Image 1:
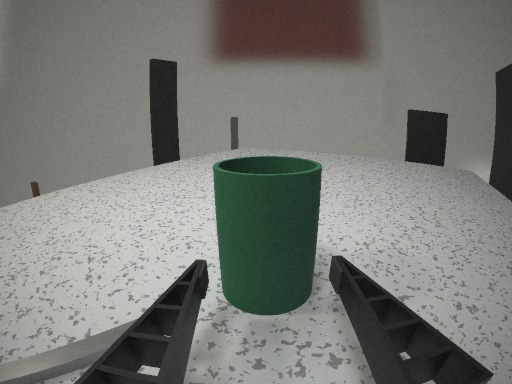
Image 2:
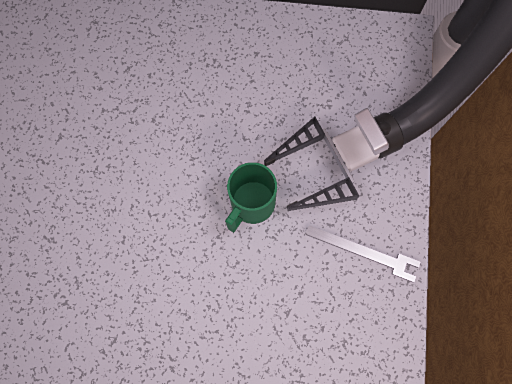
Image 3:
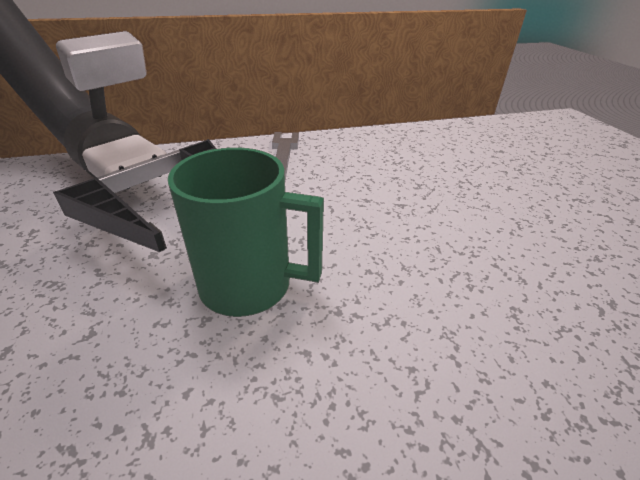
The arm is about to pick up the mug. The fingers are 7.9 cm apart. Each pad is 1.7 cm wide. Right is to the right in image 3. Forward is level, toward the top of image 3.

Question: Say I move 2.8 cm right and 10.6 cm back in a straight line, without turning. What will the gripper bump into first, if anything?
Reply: The mug
